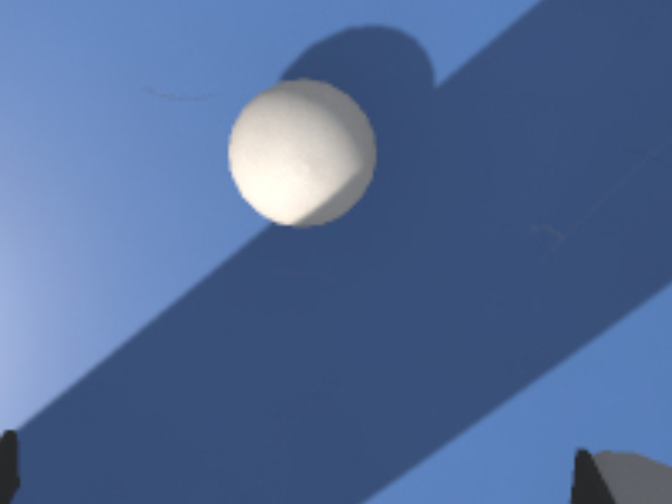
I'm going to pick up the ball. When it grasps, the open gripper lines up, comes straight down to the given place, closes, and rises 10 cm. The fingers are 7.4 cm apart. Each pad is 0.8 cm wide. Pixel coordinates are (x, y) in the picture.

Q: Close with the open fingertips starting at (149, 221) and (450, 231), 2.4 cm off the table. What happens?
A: It slips out as the fingers close.
